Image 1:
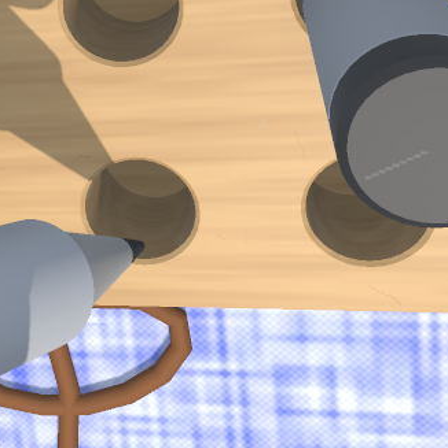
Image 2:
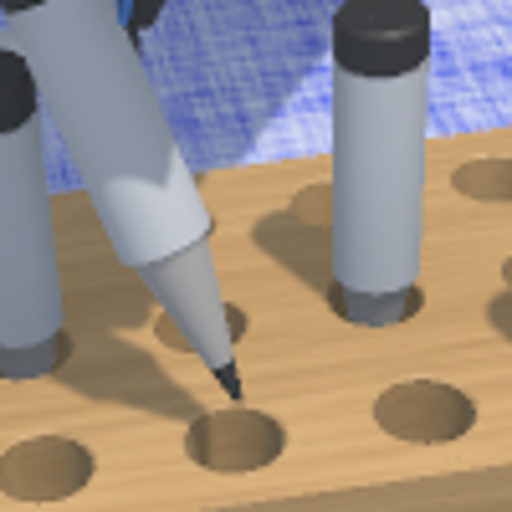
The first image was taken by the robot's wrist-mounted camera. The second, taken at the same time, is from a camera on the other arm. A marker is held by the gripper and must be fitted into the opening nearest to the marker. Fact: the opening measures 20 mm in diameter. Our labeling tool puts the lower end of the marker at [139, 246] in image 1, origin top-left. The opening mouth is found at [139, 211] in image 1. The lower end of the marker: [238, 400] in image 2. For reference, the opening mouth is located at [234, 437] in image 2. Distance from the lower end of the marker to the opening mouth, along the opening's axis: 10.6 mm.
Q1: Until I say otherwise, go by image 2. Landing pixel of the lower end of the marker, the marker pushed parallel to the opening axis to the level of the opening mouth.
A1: [240, 441]

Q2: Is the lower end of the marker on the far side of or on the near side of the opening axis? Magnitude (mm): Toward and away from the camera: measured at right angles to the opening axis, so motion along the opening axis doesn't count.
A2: Near side, 1.3 mm

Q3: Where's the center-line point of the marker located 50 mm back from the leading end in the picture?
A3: [135, 174]

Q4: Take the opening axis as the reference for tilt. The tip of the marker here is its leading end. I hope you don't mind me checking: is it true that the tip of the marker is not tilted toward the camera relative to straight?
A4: No

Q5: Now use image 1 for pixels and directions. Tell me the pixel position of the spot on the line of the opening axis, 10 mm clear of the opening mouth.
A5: [133, 236]

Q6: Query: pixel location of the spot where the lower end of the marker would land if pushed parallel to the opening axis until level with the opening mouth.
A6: [145, 219]

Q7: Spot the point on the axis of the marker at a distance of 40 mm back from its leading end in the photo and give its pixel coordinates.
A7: [22, 288]

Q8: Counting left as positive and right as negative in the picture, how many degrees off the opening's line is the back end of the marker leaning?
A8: 21.6°

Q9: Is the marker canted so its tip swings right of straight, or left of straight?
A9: Right

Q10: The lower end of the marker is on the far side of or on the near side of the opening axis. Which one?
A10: Far side
